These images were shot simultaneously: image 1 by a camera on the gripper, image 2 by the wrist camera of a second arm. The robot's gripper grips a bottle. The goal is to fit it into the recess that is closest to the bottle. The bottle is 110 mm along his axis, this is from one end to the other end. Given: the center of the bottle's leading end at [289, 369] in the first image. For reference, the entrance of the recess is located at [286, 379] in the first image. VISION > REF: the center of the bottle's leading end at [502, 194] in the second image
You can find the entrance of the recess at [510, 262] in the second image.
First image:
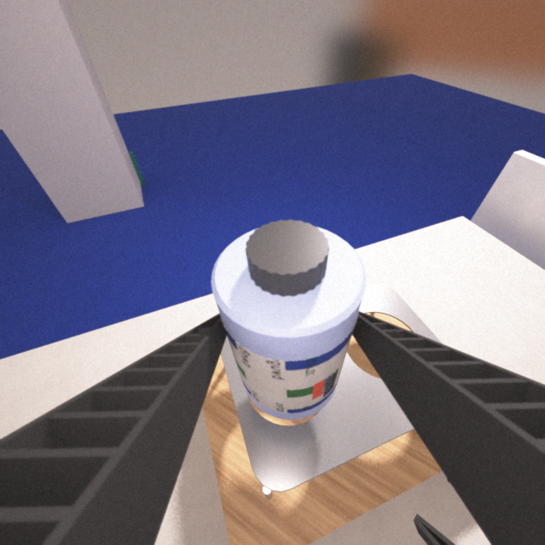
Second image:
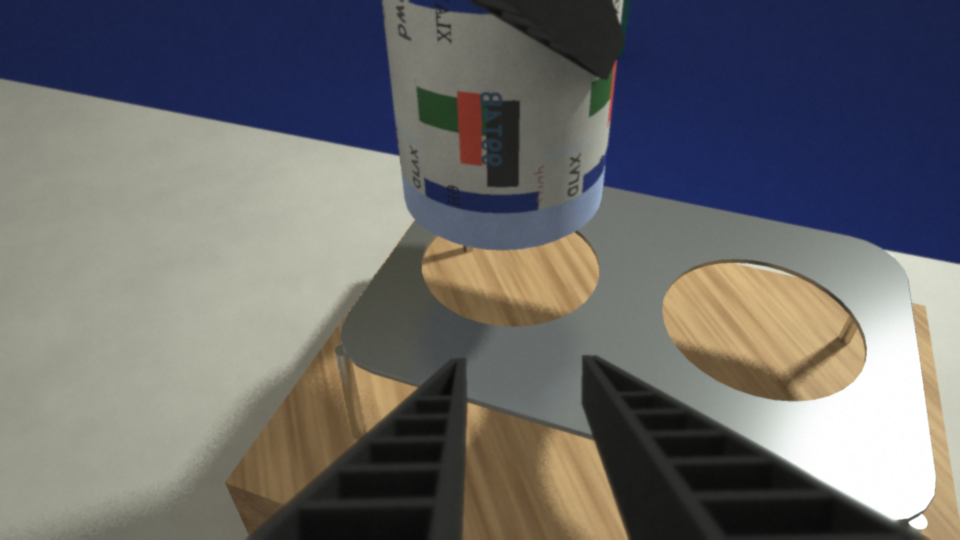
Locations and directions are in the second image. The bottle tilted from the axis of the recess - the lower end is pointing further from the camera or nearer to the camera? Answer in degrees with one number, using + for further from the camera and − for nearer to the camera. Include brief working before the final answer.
If it were straight, the bottle would be seen about 55° from end-on
It's seen about 57° from end-on
Its tail end leans 57 - 55 = 2° further from the camera, so its lower end points nearer to the camera
=> -2

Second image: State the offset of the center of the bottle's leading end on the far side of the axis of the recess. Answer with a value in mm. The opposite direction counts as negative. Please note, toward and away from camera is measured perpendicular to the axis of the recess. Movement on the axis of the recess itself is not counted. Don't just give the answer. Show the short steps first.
The second image: lower end at [502, 194], recess at [510, 262]
The first image: lower end at [289, 369], recess at [286, 379]
Let g be the gap along the axis, d the offset away from the second image's camera, and s the offset to the right in the second image
s ≈ -3.5 mm
In the second image it looks 22.2 mm out along the axis: 0.75 g + 0.66 d + 0.01 s = 22.2
In the first image it looks 1.2 mm across the axis (right is positive): -0.7 d + 0.72 s = 1.2
Solving: g = 34.3 mm, d = -5.3 mm
=> -5.3

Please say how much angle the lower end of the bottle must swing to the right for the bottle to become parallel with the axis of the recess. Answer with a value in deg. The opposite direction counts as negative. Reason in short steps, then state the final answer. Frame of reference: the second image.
Lower end at [502, 194]
50 mm back along its center line: [502, 44]
If it were straight, that would be at [506, 47]
The difference has a component of 4.6 px to the left
At about 3.57 px/mm, that's 4.6 / 3.57 = 1.3 mm
Its tail end leans asin(1.3 / 50) = 1° that way, so its lower end points to the right
=> -1
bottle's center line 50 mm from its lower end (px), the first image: [288, 329]
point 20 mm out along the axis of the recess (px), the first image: [287, 368]
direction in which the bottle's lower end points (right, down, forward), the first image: [0.06, 0.68, 0.73]
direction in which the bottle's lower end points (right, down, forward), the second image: [0.02, 0.77, 0.64]
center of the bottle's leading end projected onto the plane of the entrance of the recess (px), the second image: [500, 271]
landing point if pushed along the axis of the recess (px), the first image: [287, 387]
